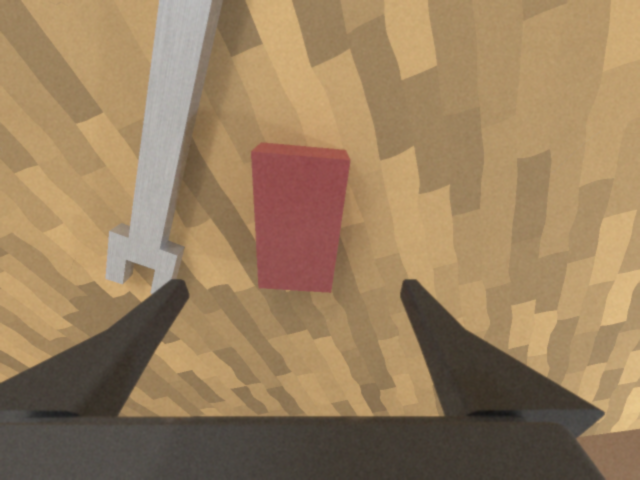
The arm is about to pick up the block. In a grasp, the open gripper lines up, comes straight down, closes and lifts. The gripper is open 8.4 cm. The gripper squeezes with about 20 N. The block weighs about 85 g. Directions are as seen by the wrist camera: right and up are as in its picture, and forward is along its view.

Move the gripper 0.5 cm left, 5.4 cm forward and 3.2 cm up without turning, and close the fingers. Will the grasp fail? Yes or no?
No

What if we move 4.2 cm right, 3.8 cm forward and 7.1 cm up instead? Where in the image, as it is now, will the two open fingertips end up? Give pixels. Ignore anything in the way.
(300, 144) and (454, 144)
